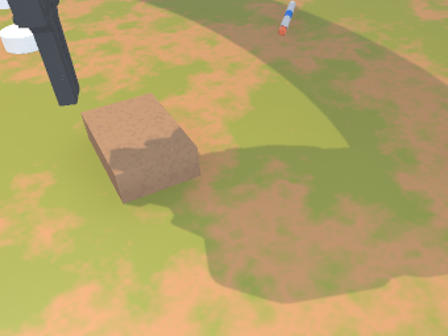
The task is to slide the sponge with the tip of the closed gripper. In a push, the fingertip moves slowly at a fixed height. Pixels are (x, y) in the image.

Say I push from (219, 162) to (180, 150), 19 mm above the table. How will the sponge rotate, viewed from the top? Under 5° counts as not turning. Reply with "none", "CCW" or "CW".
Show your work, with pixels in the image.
In the image, it goes mostly left.
The center of mass is at (138, 143). Projected to the push's height, it's at (137, 136).
The push's line passes through the center of mass.
Pushing left, through the center of mass, slides it with almost no turn.
Answer: none
